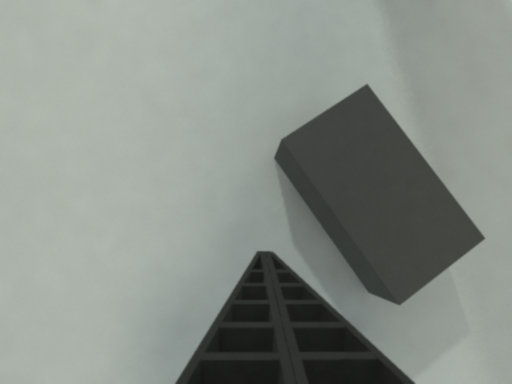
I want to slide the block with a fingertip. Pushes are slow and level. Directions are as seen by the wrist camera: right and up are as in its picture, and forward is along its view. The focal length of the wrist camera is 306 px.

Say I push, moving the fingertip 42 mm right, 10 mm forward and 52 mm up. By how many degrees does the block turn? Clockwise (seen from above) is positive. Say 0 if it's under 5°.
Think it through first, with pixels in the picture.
The push goes from (264, 258) to (358, 135).
In the picture, it goes mostly up.
The center of mass is at (367, 193). Projected to the push's height, it's at (375, 191).
The push's line passes left of the center of mass.
Pushing up, left of the center of mass, turns it clockwise.
Answer: 40

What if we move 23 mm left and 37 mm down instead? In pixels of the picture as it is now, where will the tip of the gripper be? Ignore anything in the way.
(209, 348)

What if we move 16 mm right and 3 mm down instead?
(303, 265)

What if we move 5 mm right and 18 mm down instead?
(277, 302)

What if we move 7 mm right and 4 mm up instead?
(282, 247)

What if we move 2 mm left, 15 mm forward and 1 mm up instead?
(259, 249)

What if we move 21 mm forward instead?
(263, 248)
